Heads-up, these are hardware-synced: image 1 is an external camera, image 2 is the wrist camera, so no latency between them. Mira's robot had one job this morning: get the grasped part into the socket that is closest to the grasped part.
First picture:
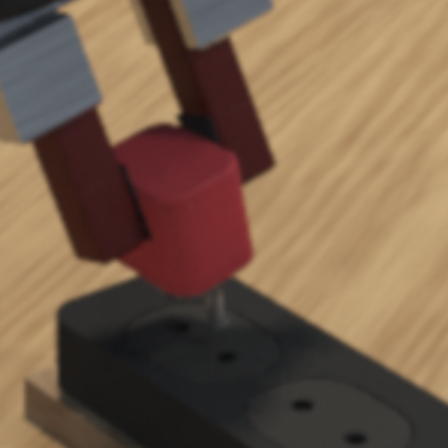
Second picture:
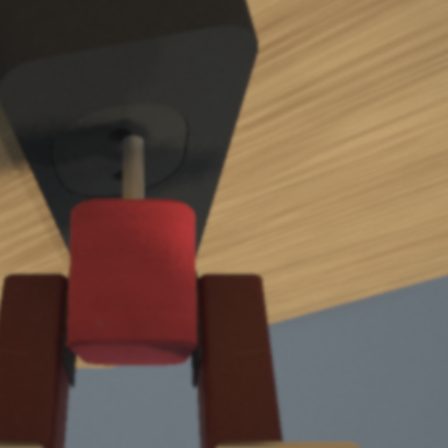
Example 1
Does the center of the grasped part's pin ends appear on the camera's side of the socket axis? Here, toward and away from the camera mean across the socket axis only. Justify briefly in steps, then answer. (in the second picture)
The second picture: leading end at [134, 161], socket at [121, 157]
The first picture: leading end at [194, 311], socket at [201, 341]
Let g be the gap along the axis, d the offset away from the second picture's camera, and s the offset to the right in the second picture
s ≈ 2.9 mm
In the second picture it looks 1.6 mm out along the axis: 0.88 g + 0.48 d - 0.01 s = 1.6
In the first picture it looks 7.4 mm out along the axis: 0.88 g - 0.36 d + 0.33 s = 7.4
Solving: g = 5.0 mm, d = -5.7 mm
Answer: Yes
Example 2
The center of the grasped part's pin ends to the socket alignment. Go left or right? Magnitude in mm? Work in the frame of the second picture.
2.9 mm left
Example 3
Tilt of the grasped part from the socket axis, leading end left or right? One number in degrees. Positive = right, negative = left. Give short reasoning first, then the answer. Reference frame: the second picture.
Leading end at [134, 161]
30 mm back along its center line: [133, 286]
If it were straight, that would be at [161, 284]
The difference has a component of 27.7 px left
At about 4.52 px/mm, that's 27.7 / 4.52 = 6.1 mm
Its back end leans asin(6.1 / 30) = 12° that way, so its leading end points right
Answer: 12
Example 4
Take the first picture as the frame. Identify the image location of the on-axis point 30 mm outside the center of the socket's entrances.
[202, 233]
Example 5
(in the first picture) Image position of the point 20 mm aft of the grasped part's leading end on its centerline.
[181, 245]
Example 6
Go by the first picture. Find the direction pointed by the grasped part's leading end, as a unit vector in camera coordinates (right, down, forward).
[0.16, 0.89, 0.43]
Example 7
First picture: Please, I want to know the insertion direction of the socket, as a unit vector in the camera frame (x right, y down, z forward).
[-0.01, 0.95, 0.32]
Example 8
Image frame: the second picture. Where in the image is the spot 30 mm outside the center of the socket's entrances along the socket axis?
[146, 272]
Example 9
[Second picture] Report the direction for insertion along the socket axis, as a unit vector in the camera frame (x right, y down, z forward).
[-0.21, -0.96, 0.18]
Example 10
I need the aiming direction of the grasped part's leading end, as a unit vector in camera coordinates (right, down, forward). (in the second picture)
[0.00, -0.98, 0.20]
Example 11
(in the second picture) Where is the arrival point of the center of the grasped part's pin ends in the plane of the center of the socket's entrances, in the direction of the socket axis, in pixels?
[130, 142]
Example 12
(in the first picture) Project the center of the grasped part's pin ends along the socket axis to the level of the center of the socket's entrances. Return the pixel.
[194, 329]
